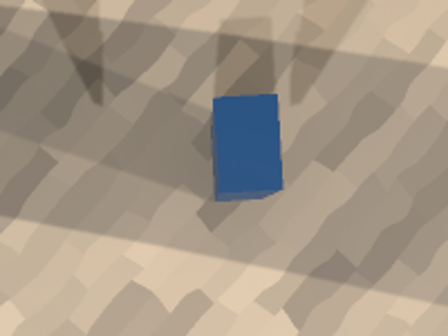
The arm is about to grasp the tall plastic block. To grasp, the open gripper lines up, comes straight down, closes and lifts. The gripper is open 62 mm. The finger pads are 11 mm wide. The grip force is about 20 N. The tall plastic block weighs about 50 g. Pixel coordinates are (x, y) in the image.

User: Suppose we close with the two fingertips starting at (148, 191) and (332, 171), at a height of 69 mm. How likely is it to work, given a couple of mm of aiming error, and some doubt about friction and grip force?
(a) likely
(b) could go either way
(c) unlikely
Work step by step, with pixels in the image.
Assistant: Way in: clear.
The fingers overlap it by 28 mm from their tips.
Width at the pads: 19 mm
Once gripped, the pads press on it head-on.
Weight: about 50 g
Center of mass: (241, 155), 12 mm horizontally from the middle of where it's gripped
The pads can hold that.
Answer: a
